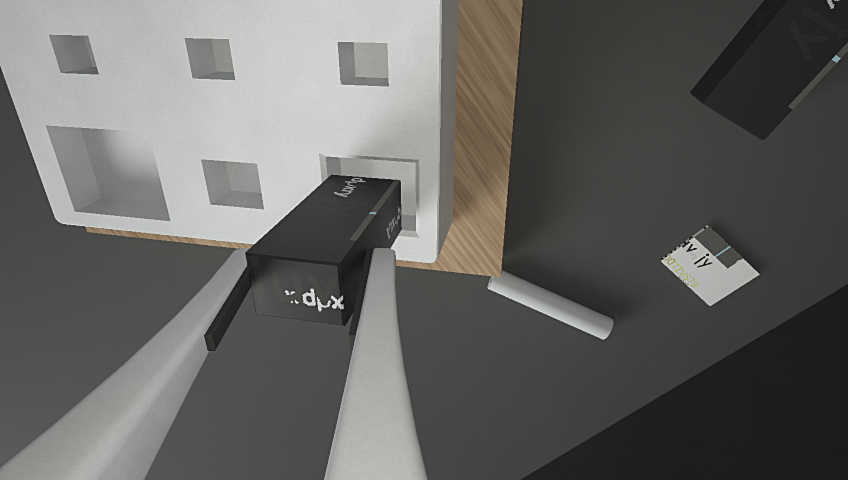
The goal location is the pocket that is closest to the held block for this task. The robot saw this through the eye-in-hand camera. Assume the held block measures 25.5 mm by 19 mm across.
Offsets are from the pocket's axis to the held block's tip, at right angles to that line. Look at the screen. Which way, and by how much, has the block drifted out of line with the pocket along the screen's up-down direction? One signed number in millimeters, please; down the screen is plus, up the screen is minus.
+1.5 mm

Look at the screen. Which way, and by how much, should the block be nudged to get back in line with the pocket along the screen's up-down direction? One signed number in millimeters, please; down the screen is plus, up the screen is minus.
-1.5 mm

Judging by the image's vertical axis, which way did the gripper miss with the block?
Down
